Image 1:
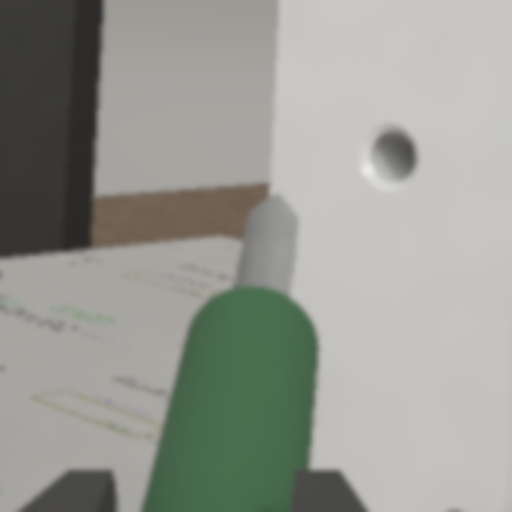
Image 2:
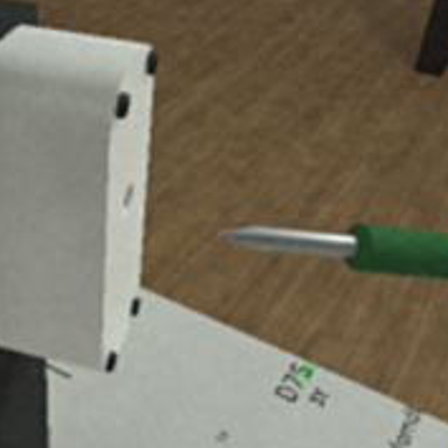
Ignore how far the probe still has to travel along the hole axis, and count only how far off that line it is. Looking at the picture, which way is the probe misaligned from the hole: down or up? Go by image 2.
Down

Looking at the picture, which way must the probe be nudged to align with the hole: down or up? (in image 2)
Up

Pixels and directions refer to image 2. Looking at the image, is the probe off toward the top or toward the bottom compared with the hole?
It's off toward the bottom of the image.

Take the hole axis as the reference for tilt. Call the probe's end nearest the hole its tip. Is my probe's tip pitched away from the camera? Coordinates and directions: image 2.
No.

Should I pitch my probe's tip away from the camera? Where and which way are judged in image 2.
Yes.

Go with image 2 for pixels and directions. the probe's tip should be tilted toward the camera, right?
no

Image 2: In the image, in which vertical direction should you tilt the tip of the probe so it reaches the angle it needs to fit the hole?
Up

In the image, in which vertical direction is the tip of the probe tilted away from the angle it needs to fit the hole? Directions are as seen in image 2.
Down
